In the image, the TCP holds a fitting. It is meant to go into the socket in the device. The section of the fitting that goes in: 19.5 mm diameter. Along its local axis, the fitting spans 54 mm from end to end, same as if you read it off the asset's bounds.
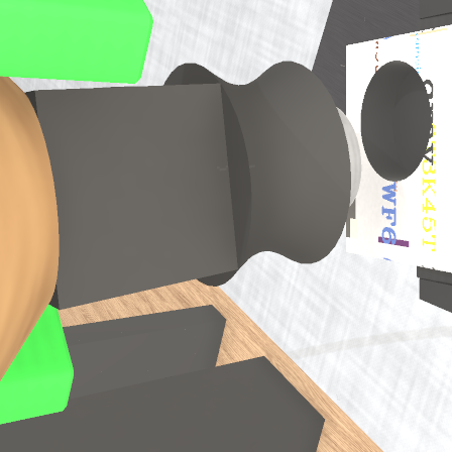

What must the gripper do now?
Swing the fitting's tail end 6° toward the top of the picture and 3° further from the camera, pivoting on its leading end. Shift the fitting 6.4 mm toward the top of the picture and 7.1 mm nearer to the camera. Then guide it straight in.

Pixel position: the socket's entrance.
(393, 121)

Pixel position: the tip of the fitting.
(328, 158)

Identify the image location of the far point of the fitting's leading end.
(299, 157)

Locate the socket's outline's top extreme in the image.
(394, 60)

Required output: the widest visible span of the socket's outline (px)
121 px

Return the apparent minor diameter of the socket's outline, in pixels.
70 px

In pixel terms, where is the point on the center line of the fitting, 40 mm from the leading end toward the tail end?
(63, 192)

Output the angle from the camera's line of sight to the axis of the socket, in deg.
55°

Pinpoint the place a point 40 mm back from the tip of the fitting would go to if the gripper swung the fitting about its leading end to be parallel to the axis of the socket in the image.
(57, 161)

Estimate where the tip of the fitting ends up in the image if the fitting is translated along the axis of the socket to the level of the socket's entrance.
(369, 158)
